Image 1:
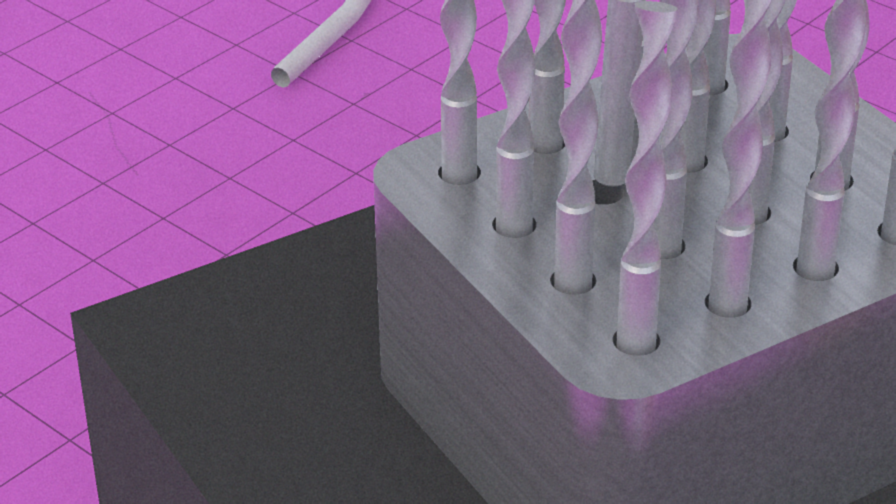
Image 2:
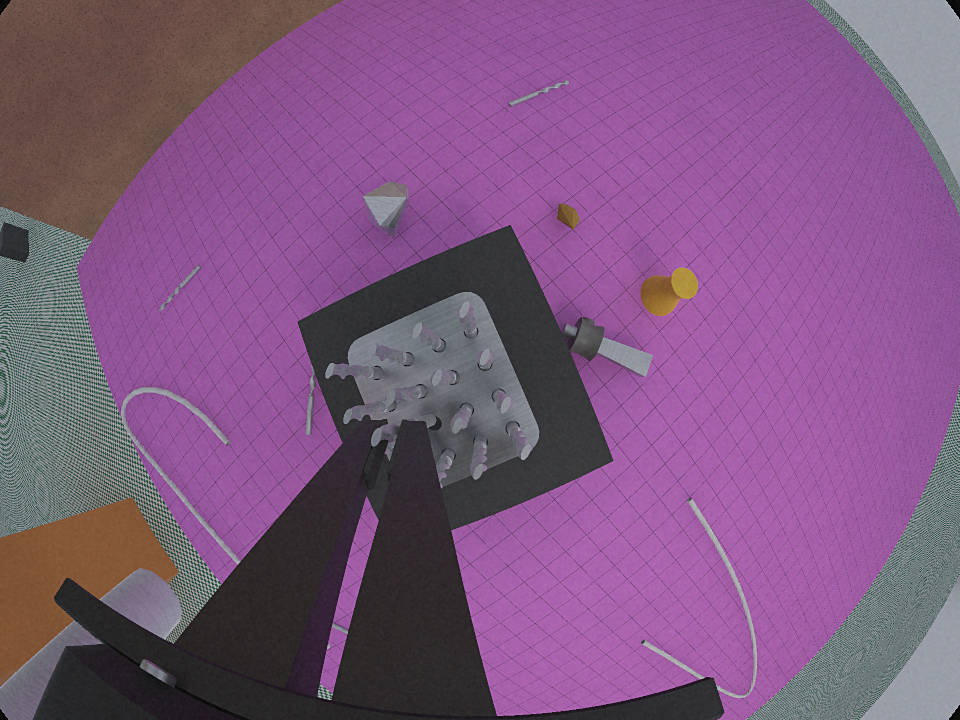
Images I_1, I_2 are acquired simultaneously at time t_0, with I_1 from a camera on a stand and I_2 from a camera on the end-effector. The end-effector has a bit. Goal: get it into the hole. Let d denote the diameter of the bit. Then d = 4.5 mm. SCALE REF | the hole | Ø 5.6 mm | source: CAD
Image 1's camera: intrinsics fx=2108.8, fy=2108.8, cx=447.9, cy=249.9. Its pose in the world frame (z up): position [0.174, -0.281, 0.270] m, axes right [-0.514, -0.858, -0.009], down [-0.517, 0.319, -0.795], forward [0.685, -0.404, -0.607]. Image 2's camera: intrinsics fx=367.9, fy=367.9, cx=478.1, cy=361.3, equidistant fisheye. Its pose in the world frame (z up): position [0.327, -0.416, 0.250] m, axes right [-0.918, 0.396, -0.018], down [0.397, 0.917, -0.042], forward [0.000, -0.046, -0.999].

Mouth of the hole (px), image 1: (602, 191)
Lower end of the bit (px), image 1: (611, 179)
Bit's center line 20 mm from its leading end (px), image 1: (623, 39)
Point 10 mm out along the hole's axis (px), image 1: (605, 126)
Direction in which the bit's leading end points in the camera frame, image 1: [-0.03, 0.83, 0.56]
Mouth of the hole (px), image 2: (434, 423)
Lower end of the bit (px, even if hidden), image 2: (430, 420)
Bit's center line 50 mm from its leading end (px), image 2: (389, 433)
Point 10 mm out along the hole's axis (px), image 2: (430, 427)
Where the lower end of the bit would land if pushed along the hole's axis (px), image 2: (430, 419)
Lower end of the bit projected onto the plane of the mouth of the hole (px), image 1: (610, 184)
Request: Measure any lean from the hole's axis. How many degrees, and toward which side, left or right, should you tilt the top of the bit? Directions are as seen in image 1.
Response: 2 degrees, left
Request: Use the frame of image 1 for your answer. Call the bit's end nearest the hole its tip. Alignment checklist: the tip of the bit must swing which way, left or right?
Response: right
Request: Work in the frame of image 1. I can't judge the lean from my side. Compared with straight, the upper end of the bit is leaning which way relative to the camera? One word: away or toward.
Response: away
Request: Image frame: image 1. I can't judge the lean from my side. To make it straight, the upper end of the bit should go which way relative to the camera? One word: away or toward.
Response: toward
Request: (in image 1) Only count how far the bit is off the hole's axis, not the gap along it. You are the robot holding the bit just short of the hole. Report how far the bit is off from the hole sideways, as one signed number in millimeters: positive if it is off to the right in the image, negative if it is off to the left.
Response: +1 mm
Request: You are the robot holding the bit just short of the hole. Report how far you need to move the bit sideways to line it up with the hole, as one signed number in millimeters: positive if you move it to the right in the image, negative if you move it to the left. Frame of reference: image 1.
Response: -1 mm
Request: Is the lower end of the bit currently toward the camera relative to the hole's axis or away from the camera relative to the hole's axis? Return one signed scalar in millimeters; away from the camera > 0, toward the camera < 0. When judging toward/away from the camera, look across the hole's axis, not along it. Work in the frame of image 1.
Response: 2
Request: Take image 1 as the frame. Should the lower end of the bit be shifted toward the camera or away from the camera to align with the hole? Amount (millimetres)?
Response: Toward, 2 mm
